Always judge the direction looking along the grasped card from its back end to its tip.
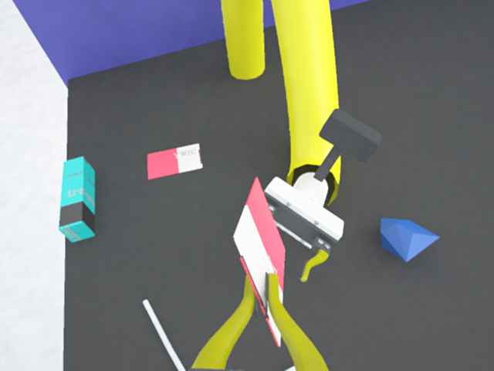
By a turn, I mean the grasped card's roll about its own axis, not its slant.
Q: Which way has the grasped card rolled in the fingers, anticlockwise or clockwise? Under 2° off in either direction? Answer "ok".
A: anticlockwise
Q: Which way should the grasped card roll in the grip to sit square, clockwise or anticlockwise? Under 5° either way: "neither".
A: clockwise
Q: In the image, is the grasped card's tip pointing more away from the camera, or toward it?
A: away
